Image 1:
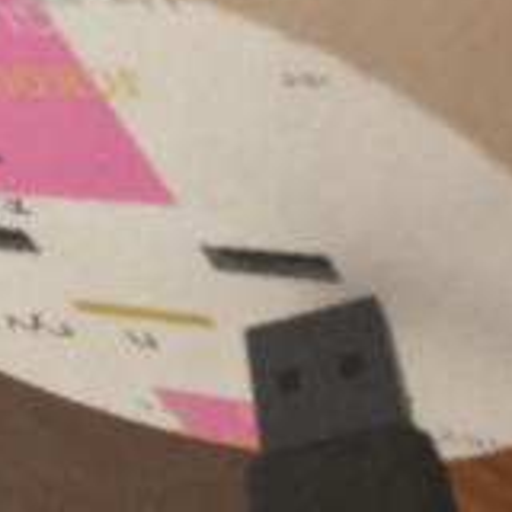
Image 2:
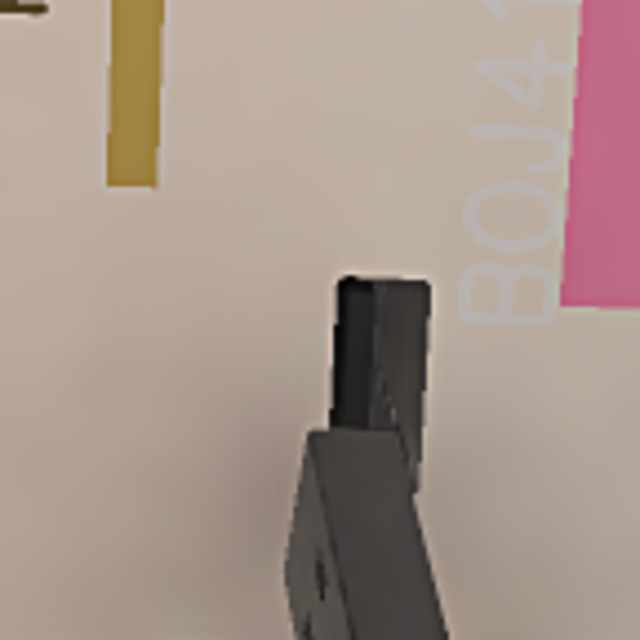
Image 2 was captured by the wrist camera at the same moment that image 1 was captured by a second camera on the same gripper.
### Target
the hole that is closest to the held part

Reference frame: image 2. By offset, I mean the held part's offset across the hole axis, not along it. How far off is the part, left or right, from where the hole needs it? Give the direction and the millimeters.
4 mm left

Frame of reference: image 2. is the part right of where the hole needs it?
no

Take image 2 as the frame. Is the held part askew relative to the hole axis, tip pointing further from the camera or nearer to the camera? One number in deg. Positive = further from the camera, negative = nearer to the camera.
-22

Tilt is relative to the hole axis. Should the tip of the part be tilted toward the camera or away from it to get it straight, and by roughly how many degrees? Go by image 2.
Away from the camera, 22°

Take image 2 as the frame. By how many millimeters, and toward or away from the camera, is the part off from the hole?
3 mm away from the camera.

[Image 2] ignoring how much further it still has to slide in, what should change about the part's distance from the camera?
make it closer
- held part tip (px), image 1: [315, 324]
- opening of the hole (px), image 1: [269, 263]
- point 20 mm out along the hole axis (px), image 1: [222, 509]
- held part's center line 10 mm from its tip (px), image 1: [338, 440]
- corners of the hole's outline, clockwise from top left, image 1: [196, 244], [328, 255], [344, 284], [215, 271]
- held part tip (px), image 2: [337, 501]
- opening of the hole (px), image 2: [378, 387]
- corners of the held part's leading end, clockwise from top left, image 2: [306, 426], [397, 426], [367, 572], [281, 572]
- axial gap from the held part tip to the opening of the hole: 4 mm
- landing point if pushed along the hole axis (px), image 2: [327, 456]
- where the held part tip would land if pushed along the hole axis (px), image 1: [322, 281]
